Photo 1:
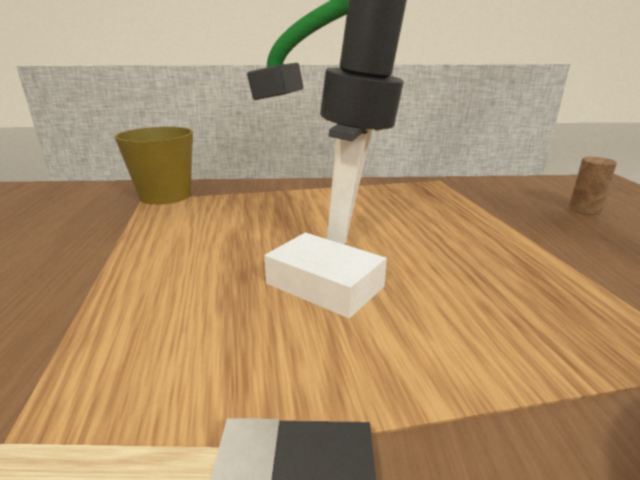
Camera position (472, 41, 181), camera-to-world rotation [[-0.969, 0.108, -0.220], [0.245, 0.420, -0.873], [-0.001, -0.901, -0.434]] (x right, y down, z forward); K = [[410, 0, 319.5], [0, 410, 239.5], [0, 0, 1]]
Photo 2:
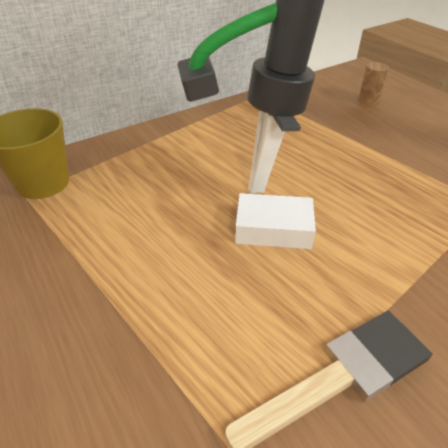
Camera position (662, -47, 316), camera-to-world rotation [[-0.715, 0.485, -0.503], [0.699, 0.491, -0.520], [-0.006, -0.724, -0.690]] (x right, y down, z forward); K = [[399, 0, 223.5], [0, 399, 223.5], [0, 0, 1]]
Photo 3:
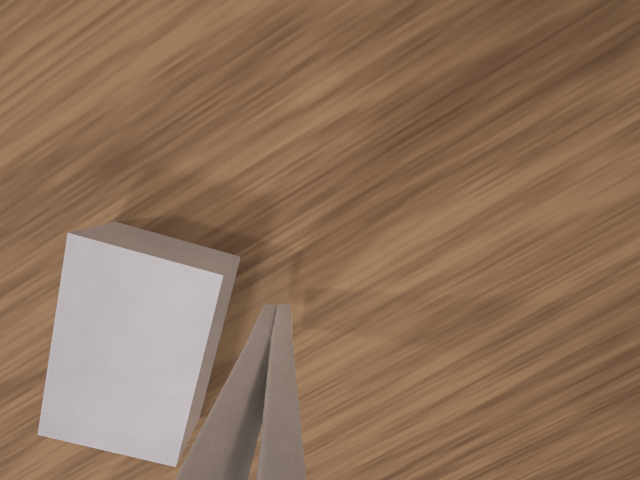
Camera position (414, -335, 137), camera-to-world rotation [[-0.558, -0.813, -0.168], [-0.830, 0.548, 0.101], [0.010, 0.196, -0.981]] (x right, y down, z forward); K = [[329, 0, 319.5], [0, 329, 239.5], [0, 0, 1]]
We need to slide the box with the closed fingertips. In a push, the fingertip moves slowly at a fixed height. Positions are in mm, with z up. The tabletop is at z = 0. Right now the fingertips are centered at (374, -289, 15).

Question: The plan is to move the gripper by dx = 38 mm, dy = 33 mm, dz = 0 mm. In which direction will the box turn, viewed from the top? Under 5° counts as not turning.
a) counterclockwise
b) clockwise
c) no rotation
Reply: a

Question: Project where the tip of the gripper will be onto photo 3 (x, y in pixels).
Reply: (153, 291)
